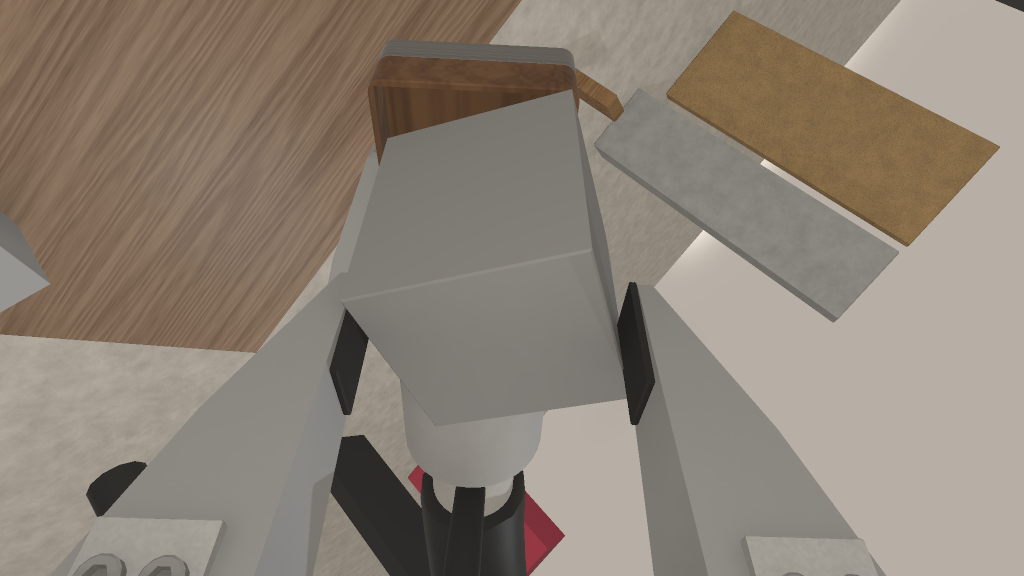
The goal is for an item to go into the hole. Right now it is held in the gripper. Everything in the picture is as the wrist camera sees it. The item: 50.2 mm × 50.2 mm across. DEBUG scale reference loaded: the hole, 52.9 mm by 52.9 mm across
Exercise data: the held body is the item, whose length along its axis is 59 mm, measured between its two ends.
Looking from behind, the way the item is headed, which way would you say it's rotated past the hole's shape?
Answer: Counterclockwise.

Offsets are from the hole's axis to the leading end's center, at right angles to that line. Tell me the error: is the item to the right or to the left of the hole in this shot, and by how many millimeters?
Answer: To the right, 9 millimeters

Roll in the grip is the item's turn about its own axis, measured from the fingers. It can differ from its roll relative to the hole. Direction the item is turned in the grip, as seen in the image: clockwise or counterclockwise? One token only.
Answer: counterclockwise

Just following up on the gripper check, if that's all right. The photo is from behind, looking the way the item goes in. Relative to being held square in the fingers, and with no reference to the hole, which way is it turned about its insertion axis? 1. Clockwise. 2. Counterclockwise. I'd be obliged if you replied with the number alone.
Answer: 2
